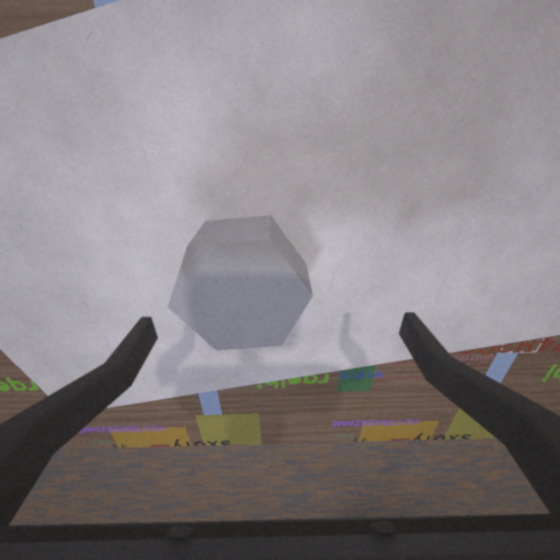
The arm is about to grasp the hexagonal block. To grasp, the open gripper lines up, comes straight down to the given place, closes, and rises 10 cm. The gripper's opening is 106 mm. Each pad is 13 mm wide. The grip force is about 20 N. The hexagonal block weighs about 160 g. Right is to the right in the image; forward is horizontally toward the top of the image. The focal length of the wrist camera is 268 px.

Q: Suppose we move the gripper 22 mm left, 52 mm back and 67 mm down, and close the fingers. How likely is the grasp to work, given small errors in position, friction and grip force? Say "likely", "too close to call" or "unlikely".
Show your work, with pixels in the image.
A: Open fingertips: (176, 322) and (319, 319)
Their height above the table: 7 mm
Way in: clear.
The fingers overlap it by 33 mm from their tips.
They only catch its edge, so the first finger pushes it aside.
Answer: unlikely

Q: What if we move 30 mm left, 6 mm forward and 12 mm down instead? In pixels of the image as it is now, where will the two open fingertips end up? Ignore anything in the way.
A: (96, 301) and (328, 298)

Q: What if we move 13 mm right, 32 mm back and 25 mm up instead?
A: (182, 428) and (439, 423)

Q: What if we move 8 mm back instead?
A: (159, 341) and (397, 337)

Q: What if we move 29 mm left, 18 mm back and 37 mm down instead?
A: (138, 310) and (319, 307)

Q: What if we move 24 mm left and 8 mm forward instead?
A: (92, 313) and (348, 308)

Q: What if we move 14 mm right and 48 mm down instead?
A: (210, 273) and (391, 270)

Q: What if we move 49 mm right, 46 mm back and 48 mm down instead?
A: (272, 332) and (429, 330)
